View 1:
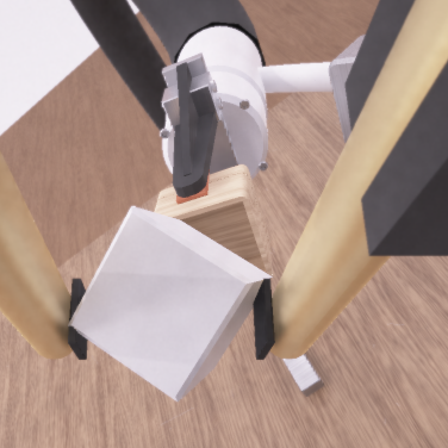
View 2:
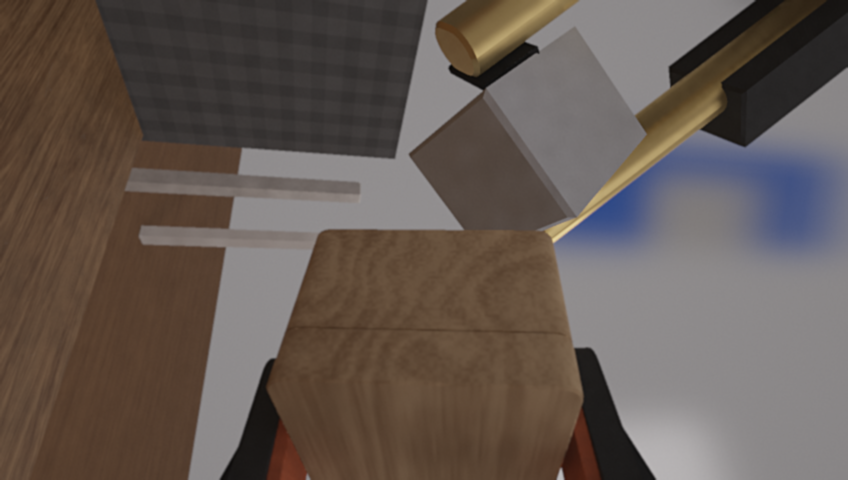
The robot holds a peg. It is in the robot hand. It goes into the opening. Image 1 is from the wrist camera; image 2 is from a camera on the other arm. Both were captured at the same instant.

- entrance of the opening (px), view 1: (212, 253)
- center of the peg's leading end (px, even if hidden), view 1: (198, 294)
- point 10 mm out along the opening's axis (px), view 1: (211, 267)
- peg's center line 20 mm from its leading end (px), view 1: (181, 298)
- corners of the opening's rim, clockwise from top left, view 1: (154, 227), (242, 200), (268, 277), (186, 297)
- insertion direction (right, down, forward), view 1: [0.11, -0.65, 0.75]
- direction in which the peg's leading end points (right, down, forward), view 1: [0.29, -0.12, 0.95]
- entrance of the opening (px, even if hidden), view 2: (435, 308)
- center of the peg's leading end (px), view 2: (481, 184)
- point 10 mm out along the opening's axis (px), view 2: (438, 270)
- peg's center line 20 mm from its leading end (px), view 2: (523, 147)
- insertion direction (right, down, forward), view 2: [-0.06, 0.67, -0.74]
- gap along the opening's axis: 39 mm
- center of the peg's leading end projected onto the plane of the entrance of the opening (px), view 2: (486, 307)
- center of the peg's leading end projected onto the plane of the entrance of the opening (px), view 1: (205, 232)
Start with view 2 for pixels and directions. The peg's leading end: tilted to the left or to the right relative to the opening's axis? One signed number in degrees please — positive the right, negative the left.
-34.6
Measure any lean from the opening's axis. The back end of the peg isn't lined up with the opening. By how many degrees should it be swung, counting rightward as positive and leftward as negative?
-34.6°
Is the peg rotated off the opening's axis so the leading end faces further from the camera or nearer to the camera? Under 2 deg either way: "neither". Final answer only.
neither
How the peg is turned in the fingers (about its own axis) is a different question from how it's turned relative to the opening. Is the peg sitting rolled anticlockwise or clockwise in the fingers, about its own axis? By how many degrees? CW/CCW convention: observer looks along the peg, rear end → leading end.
31.2 deg clockwise
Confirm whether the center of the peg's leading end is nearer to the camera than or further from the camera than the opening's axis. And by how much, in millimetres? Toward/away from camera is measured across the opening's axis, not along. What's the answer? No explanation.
0 mm
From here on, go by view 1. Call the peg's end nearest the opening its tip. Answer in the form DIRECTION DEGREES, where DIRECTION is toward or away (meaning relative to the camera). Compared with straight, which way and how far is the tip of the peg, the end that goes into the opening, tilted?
away 32.4
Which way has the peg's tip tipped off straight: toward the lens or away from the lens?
Away from the lens, by 32.4°.
